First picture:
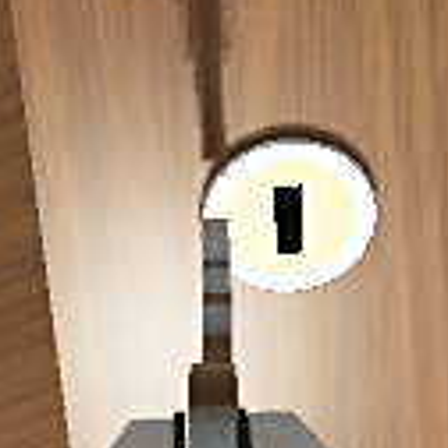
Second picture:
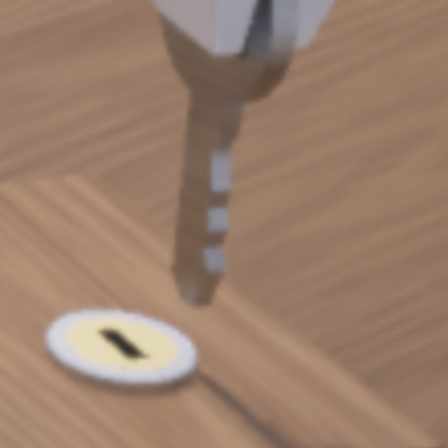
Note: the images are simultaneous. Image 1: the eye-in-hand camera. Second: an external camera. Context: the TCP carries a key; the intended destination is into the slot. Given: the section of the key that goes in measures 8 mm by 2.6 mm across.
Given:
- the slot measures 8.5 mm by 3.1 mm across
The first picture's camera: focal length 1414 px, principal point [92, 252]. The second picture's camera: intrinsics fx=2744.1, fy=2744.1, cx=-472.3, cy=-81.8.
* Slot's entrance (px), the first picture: [289, 219]
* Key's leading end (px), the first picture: [216, 227]
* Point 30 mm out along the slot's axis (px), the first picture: [319, 386]
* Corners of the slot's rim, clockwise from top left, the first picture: [273, 185], [302, 183], [304, 252], [275, 254]
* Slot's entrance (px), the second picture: [121, 344]
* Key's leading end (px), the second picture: [195, 303]
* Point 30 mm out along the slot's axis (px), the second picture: [151, 125]
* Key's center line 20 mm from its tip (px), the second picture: [212, 150]
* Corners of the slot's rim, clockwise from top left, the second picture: [93, 330], [114, 327], [150, 358], [128, 361]
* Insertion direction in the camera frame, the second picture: [-0.05, 0.94, 0.32]
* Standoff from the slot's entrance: 6 mm
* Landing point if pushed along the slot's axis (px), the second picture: [189, 348]
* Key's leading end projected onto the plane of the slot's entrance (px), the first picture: [213, 198]

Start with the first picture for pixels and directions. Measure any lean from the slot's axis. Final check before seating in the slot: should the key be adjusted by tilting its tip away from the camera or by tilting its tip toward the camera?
It should be adjusted by tilting its tip 7° away from the camera.

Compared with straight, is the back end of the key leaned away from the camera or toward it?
Away from the camera

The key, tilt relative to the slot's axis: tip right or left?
Right

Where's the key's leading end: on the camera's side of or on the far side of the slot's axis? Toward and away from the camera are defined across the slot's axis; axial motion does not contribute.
Camera's side

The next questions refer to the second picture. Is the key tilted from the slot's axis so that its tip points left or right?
Right

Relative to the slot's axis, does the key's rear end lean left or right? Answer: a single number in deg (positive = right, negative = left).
-2
